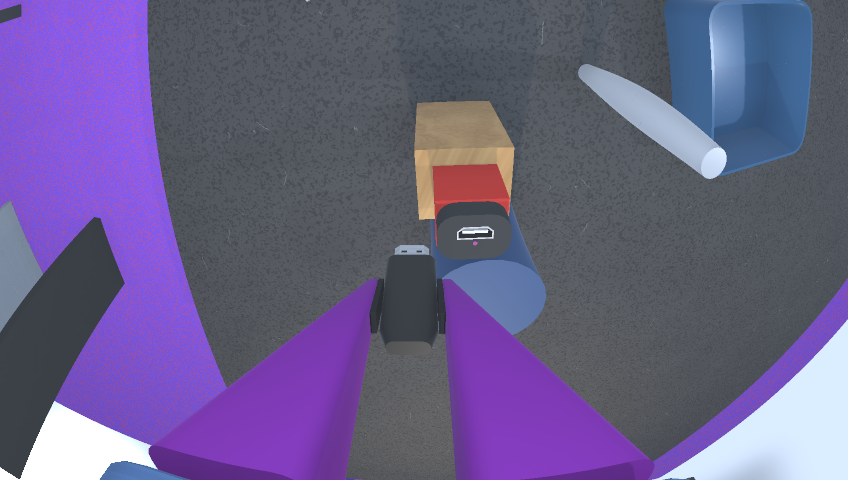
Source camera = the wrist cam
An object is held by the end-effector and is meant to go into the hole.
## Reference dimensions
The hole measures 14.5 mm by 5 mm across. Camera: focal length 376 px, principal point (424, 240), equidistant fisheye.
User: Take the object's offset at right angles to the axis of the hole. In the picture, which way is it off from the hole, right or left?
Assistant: left
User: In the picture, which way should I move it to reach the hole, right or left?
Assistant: right
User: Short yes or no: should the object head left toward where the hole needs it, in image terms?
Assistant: No
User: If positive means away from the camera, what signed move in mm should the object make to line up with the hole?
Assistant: -1.2 mm
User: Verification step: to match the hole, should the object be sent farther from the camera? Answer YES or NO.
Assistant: NO
